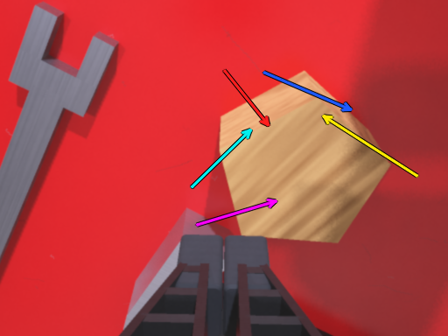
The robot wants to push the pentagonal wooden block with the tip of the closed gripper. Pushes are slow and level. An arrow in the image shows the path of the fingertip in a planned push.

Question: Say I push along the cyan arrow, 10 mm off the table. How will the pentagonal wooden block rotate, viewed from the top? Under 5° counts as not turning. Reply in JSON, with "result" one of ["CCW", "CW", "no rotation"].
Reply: {"result": "CW"}
